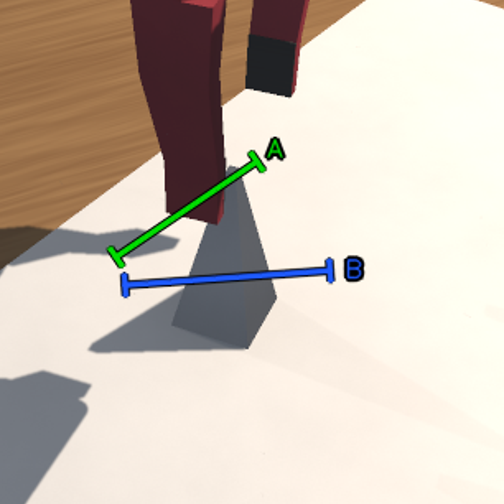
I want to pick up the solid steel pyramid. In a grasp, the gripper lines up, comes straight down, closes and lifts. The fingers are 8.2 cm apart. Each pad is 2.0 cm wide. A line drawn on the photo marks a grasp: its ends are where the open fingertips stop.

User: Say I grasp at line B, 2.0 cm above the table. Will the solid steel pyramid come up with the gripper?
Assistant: Yes.
